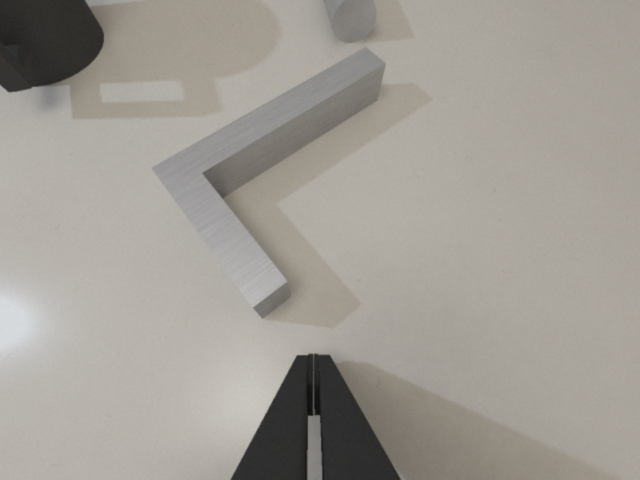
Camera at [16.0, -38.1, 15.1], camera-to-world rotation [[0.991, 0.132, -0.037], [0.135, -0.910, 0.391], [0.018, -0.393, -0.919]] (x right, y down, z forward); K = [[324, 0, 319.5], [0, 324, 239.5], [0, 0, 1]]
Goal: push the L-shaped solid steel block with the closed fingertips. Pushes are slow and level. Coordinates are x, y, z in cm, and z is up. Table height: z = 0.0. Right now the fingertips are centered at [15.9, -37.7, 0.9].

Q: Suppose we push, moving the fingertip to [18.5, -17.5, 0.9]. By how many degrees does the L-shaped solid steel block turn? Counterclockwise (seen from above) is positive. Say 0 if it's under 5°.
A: 0

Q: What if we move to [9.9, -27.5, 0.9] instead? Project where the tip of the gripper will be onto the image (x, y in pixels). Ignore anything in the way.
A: [231, 150]

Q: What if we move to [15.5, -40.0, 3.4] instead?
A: [289, 441]

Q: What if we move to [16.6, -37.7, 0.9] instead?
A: [331, 369]

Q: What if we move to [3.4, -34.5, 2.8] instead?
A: [19, 236]
